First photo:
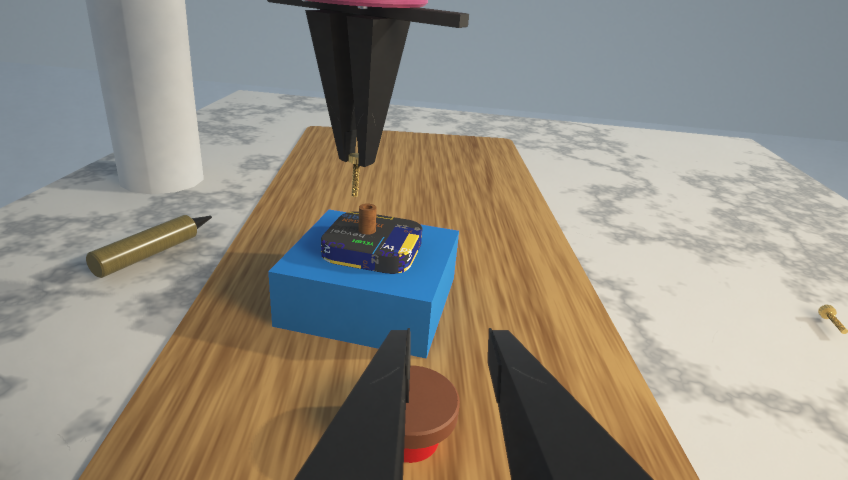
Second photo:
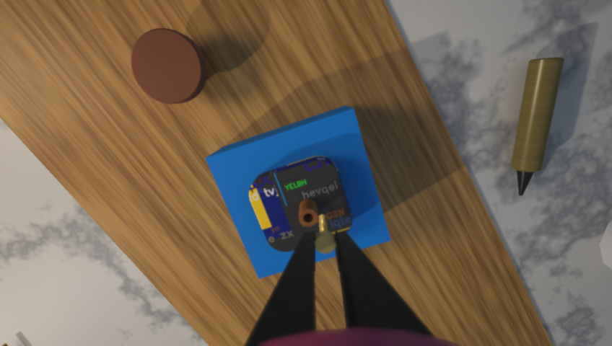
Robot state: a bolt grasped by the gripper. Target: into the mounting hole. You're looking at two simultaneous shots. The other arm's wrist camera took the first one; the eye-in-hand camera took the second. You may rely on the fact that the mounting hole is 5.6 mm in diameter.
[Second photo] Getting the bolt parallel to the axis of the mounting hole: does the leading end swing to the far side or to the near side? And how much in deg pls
Far side, 4°
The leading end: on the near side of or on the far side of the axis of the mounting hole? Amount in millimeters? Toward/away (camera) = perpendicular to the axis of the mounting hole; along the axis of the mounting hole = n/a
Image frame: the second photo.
Near side, 2.7 mm
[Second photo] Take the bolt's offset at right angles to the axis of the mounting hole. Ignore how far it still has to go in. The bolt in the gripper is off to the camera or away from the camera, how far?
To the camera, 2.7 mm.
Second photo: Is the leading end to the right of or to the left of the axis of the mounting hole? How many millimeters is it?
Right, 7.6 mm
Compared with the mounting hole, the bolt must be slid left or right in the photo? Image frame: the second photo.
Left
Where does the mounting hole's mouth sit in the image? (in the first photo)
x=367, y=207
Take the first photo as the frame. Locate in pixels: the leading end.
x=354, y=195
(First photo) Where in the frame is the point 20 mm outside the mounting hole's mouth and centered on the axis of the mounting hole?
x=368, y=175
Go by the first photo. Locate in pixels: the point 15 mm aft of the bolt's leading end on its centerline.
x=356, y=171
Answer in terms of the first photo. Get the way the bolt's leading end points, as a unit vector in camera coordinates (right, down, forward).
[-0.10, 0.91, 0.39]
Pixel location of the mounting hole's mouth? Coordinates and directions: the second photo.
x=308, y=218
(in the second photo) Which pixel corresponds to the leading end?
x=322, y=217
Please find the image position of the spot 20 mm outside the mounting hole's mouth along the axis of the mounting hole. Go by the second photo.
x=308, y=235
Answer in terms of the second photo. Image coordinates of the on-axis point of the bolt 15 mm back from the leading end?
x=324, y=232
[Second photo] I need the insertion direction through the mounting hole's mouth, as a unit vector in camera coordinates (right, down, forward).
[0.00, -0.29, 0.96]
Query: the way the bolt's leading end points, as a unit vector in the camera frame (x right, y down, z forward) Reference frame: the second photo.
[-0.01, -0.35, 0.94]
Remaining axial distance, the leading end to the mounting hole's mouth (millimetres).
6.1 mm
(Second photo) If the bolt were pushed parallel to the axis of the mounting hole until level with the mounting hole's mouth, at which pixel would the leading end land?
x=322, y=213
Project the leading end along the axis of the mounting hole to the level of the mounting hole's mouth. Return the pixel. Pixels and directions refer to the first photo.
x=354, y=205
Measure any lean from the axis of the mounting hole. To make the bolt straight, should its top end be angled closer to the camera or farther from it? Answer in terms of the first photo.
It should be angled closer to the camera.
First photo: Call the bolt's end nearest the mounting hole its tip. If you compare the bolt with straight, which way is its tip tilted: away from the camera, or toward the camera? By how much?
Toward the camera, 3 degrees
